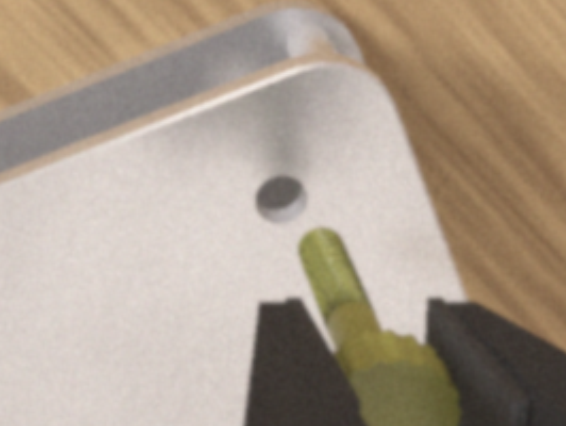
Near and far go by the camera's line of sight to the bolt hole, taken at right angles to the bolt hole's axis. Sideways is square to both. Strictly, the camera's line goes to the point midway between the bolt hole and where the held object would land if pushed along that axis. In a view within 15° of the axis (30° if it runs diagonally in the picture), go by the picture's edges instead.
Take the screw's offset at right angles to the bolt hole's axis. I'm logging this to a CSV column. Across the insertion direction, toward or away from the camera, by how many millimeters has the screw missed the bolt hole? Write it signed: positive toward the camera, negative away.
-1.5

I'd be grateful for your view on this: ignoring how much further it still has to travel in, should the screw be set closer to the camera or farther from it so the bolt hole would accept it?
closer

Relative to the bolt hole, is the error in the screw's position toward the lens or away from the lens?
Away from the lens

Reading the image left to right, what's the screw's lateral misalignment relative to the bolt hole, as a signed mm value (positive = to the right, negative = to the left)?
+1.9 mm

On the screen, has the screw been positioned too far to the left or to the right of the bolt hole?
It has been positioned too far to the right.

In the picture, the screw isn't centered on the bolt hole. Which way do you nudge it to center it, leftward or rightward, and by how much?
Leftward, 1.9 mm
